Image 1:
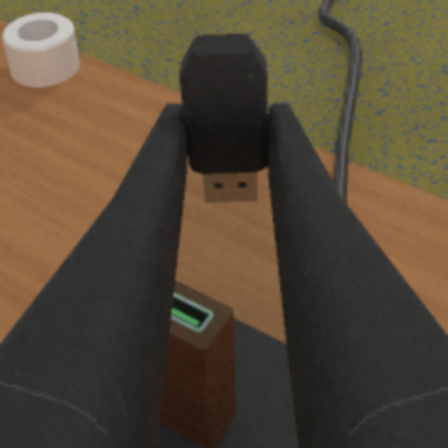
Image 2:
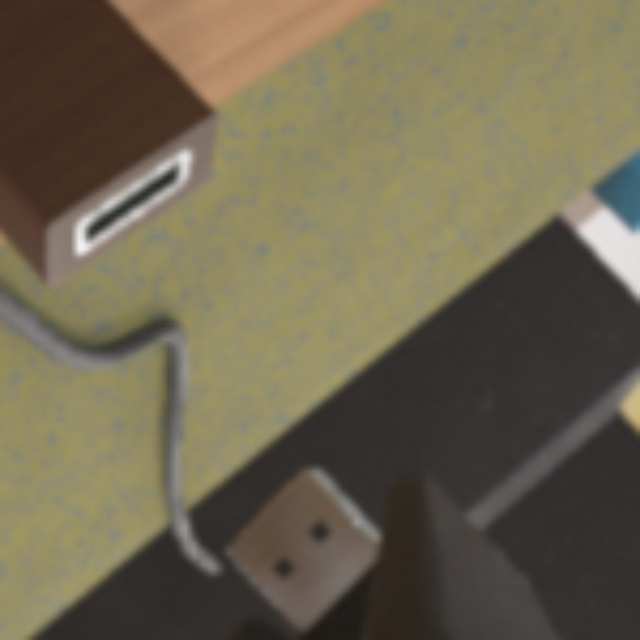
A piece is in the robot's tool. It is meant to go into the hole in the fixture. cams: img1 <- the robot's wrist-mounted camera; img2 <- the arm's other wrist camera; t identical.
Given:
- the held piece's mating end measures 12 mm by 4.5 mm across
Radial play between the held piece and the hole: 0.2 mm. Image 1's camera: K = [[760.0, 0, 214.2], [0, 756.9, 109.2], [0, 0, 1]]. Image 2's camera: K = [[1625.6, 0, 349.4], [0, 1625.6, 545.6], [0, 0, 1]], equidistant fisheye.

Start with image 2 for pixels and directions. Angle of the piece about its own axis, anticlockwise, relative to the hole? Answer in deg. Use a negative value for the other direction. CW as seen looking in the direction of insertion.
31
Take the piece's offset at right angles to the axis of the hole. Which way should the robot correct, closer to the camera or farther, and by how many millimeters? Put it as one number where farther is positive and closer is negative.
-11 mm
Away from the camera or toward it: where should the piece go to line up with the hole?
Toward it
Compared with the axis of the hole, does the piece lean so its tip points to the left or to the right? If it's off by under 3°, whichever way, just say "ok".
ok
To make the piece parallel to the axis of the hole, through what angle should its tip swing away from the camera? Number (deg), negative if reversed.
-3
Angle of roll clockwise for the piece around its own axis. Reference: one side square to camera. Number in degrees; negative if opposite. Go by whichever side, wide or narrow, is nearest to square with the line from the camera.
-14
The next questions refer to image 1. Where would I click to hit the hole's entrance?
[183, 310]
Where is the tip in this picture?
[231, 195]
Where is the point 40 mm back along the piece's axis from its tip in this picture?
[222, 54]
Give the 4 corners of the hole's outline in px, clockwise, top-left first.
[168, 293], [210, 314], [199, 329], [156, 307]
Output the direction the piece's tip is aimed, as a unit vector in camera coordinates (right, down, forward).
[0.06, 0.76, 0.65]
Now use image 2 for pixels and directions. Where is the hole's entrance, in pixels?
[132, 202]
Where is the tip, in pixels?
[271, 509]
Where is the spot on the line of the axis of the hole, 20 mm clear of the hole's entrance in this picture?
[263, 346]
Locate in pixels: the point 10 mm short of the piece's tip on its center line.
[337, 580]
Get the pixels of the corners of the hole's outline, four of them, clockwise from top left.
[83, 224], [182, 157], [179, 181], [83, 247]
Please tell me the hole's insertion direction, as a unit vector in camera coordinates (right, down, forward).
[-0.66, -0.74, 0.12]
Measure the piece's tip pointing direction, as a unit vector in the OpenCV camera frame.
[-0.67, -0.73, 0.17]
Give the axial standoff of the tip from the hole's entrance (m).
0.030 m
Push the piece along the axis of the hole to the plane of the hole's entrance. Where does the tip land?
[84, 295]
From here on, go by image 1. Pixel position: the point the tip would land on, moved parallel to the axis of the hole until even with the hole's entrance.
[233, 281]
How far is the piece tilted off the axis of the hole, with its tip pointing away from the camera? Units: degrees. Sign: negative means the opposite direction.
2
